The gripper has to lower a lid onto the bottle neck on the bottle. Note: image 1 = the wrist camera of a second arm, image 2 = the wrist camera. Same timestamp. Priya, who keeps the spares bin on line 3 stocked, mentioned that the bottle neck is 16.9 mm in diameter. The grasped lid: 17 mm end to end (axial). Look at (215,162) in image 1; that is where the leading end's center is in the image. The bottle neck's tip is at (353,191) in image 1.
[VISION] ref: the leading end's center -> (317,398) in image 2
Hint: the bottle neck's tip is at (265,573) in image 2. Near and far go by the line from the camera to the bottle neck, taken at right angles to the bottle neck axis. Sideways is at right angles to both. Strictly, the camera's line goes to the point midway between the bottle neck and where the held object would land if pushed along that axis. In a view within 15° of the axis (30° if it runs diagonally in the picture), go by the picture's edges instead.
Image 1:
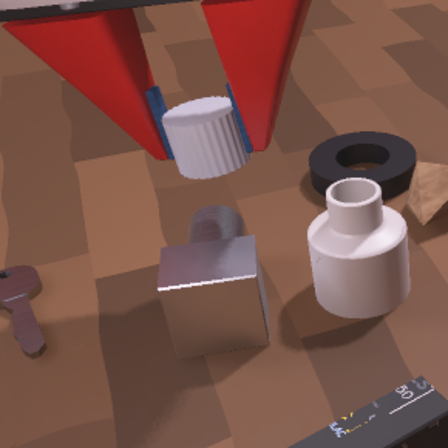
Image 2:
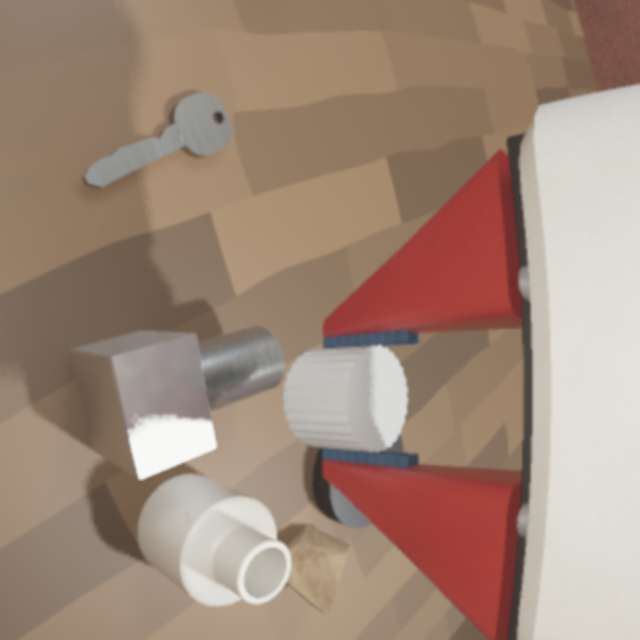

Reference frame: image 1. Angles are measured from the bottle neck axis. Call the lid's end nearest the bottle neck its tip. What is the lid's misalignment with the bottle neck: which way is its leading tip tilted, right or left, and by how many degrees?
Right, 6.0 degrees

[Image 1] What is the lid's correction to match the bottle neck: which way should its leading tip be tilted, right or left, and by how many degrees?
Left, 6.0 degrees

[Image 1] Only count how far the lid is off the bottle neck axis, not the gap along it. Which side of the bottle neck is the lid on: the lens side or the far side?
the far side

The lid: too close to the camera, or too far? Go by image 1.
Too far

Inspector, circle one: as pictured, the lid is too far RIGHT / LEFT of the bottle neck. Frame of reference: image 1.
Left

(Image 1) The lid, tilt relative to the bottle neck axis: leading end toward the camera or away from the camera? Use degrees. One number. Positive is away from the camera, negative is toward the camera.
-4.7

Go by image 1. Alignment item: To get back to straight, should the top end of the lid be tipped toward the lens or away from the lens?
The top end should be tipped 4.7° toward the lens.
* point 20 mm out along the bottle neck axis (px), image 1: (347,132)
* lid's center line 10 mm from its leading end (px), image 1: (206,132)
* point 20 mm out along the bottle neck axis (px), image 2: (324,605)
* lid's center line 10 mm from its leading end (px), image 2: (352,398)
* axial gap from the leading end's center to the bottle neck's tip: 5.2 mm
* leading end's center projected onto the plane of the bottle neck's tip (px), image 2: (302,395)
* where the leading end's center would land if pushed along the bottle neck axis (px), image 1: (219,176)

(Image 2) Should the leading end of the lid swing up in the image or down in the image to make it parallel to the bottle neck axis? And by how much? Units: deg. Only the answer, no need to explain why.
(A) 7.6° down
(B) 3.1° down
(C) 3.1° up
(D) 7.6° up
D
